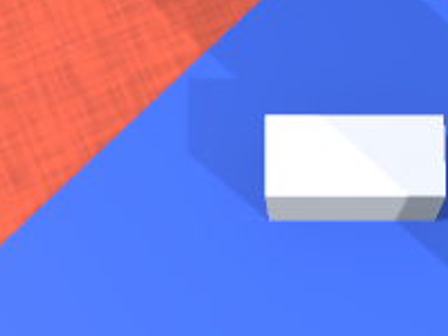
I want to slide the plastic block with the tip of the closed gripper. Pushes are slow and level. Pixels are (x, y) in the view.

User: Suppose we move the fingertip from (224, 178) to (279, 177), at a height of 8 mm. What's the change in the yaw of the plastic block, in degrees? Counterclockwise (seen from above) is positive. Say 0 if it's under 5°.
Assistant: 0
